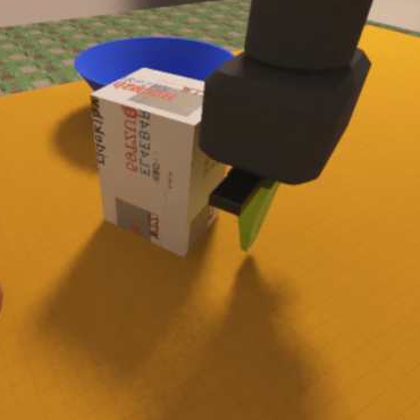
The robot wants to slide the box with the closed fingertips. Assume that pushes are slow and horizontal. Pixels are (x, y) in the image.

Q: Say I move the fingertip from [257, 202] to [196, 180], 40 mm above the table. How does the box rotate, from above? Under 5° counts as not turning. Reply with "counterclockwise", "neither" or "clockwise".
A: neither
